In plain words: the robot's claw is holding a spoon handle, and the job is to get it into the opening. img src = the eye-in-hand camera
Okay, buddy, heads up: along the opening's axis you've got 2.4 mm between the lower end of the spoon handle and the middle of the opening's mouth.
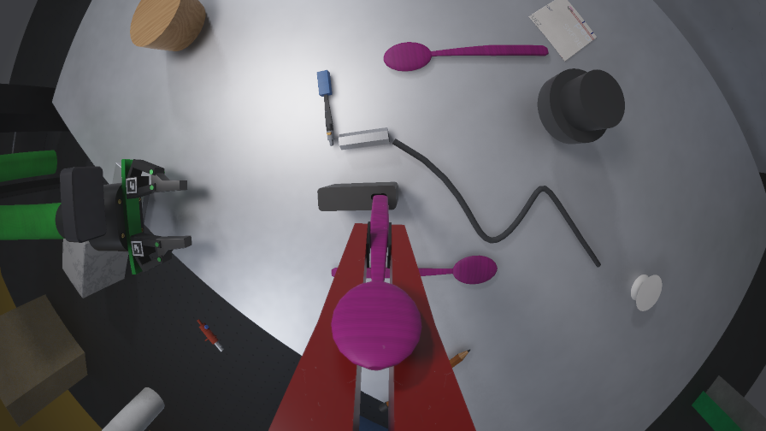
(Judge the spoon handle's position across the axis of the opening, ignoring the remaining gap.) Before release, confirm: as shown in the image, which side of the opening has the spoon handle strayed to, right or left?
Right
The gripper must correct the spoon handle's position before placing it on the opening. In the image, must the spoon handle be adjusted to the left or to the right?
To the left
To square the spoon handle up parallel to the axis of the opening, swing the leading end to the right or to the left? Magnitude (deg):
5° right
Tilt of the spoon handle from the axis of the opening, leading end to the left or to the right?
Left
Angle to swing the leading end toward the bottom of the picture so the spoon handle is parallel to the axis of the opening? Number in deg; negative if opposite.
10
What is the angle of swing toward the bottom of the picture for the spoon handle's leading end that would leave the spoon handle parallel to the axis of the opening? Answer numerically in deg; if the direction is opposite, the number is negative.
10
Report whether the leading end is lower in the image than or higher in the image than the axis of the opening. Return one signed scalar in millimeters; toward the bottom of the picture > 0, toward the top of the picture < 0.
-0.6
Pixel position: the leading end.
[380, 196]
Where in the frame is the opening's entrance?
[379, 197]
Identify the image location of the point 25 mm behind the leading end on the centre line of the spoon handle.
[380, 207]
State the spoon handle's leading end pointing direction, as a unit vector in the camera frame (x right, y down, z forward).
[0.00, -0.35, 0.94]
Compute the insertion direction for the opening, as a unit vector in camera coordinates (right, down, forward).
[0.09, -0.17, 0.98]
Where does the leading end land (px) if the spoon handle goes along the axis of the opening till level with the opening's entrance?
[380, 196]
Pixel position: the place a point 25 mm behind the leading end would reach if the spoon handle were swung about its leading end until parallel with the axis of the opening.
[376, 201]
